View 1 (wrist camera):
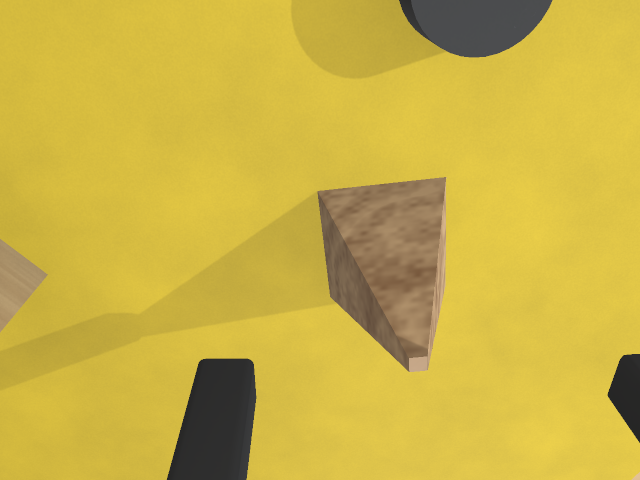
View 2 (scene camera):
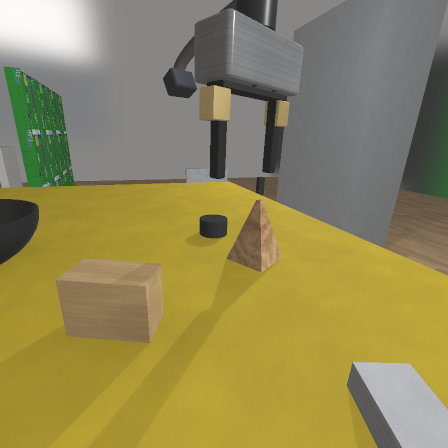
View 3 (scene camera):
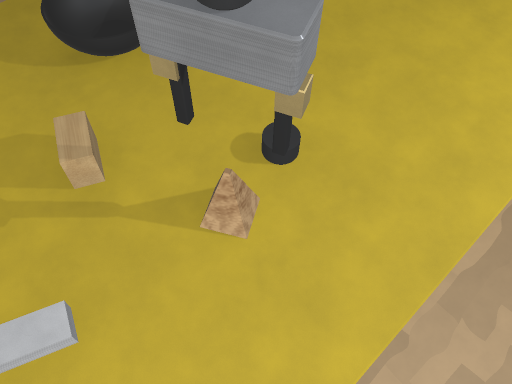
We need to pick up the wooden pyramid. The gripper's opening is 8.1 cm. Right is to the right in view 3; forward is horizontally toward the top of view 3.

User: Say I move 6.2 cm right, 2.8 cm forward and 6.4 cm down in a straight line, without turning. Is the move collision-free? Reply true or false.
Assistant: true
